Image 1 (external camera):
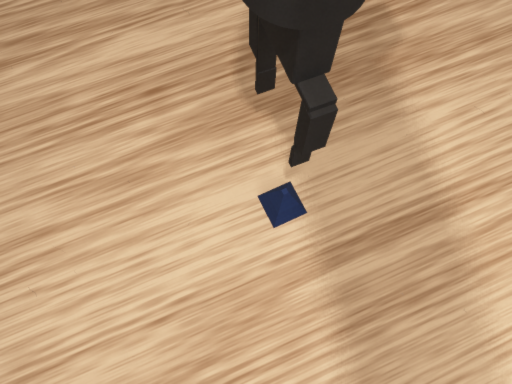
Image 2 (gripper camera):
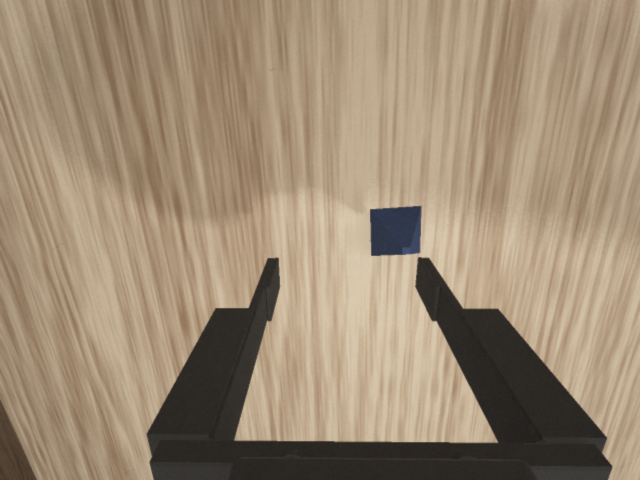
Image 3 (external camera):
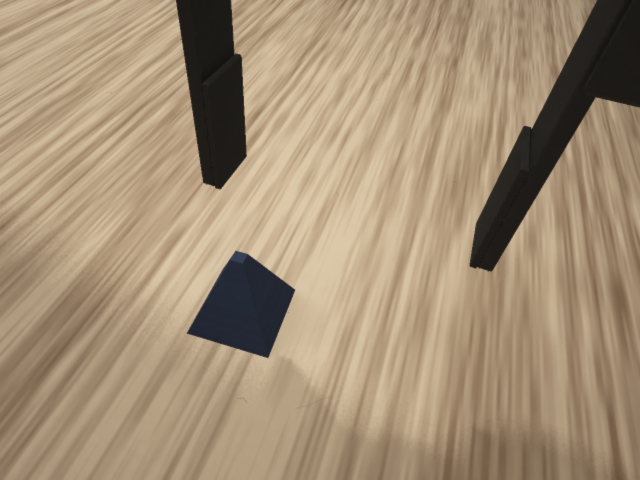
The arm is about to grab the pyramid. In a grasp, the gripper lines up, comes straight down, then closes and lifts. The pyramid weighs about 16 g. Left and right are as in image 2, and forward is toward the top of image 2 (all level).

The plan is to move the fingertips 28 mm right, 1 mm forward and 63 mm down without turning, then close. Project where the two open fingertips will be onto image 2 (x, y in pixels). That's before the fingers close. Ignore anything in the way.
[335, 228] and [437, 228]

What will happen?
It's held firmly, and lifts cleanly.
